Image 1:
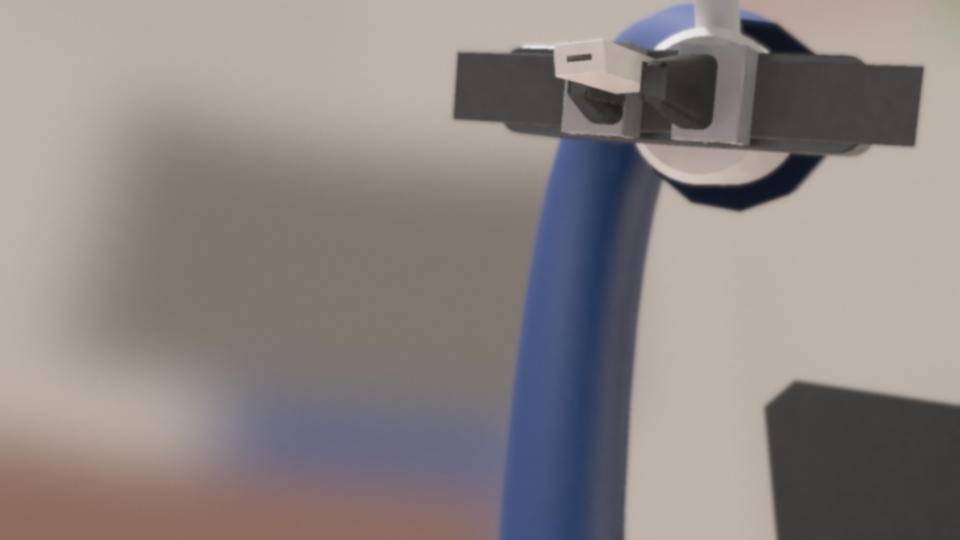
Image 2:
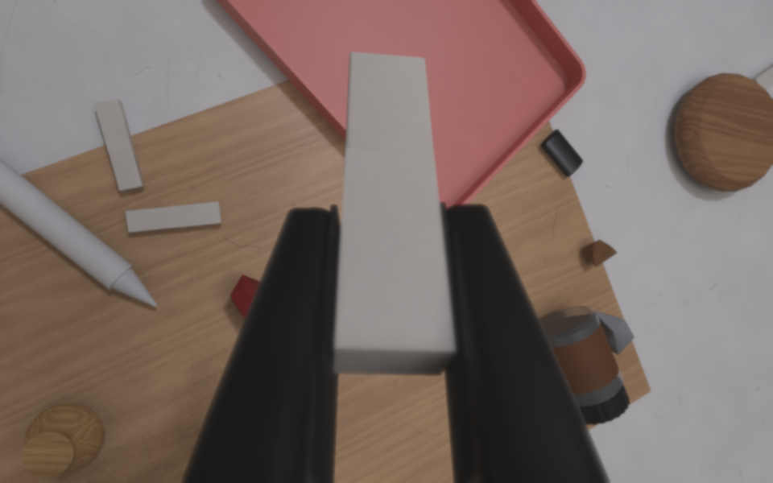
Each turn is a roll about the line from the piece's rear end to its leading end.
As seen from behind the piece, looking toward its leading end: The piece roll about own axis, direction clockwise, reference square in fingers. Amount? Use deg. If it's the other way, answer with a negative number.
7

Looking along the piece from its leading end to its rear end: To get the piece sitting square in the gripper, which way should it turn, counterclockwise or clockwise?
Clockwise
